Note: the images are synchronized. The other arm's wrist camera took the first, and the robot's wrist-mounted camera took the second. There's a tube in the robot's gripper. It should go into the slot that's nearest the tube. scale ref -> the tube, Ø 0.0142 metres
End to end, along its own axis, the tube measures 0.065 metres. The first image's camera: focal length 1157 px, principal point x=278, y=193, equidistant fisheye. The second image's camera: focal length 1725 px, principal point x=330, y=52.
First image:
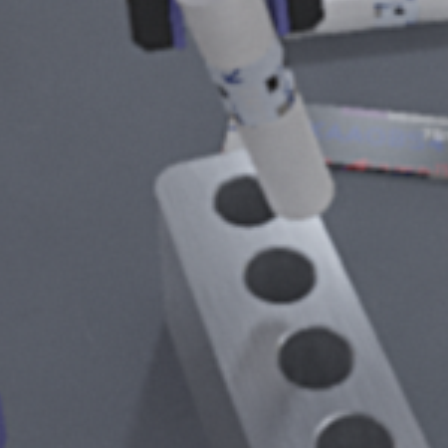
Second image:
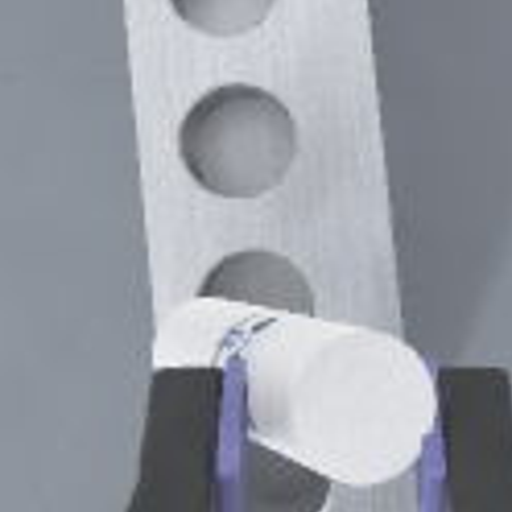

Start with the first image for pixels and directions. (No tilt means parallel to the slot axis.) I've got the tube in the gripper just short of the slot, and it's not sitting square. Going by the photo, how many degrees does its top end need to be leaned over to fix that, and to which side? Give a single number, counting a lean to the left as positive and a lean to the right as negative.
-17°
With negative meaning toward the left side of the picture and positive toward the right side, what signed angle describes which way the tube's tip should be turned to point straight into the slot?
-17°
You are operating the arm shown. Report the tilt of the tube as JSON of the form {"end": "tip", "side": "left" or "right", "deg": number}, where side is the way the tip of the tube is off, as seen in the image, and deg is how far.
{"end": "tip", "side": "right", "deg": 17}
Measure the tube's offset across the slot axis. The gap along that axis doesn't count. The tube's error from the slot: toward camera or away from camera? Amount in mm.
Away from camera, 6 mm.
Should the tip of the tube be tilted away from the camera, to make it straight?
No
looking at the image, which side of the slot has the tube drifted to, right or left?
right
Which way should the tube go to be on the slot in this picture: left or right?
left
